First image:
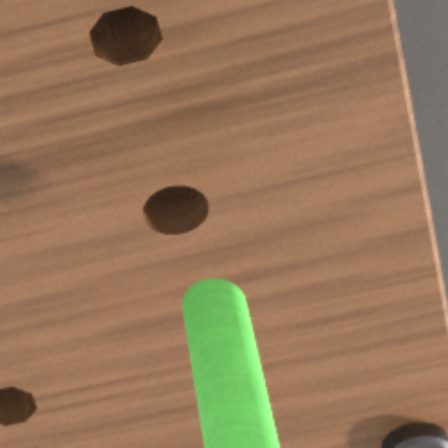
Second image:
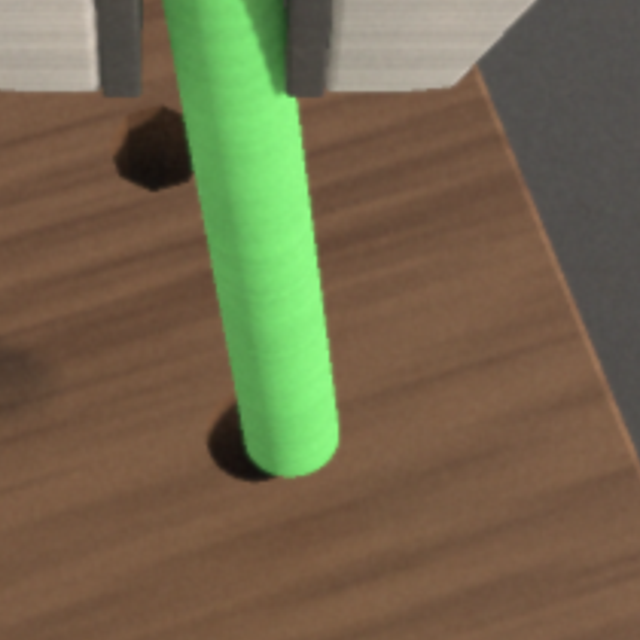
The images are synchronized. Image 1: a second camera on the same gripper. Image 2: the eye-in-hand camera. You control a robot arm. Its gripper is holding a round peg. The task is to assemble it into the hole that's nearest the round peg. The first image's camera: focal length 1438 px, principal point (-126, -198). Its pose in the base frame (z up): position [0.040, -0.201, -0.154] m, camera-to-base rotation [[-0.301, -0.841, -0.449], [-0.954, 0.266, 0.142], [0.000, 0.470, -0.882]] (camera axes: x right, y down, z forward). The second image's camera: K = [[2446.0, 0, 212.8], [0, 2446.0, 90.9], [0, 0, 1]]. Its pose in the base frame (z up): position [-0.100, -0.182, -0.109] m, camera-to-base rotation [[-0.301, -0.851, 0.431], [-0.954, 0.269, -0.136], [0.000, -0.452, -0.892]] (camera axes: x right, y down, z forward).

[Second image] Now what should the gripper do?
Tilt the round peg's back end 6.9 degrees right and 11.2 degrees closer to the camera, pivoting on its tip. Move the round peg 2.2 mm left and 2.7 mm farther from the camera. Then slide it straight in.
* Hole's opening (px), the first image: (175, 210)
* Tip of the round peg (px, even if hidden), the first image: (213, 301)
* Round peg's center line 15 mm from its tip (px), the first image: (237, 424)
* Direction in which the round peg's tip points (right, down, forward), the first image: [0.11, -0.28, 0.95]
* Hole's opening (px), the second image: (254, 435)
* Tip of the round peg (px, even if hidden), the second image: (292, 440)
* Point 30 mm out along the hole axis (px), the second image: (263, 235)
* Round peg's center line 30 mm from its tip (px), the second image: (241, 116)
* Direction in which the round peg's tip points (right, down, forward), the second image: [0.11, 0.62, 0.78]
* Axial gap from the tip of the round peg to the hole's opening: 7.7 mm
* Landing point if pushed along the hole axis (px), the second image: (288, 482)
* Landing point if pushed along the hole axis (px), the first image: (195, 234)

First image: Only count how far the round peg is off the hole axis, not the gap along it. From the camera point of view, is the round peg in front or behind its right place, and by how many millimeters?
Behind, 3.4 mm

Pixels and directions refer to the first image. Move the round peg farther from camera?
No
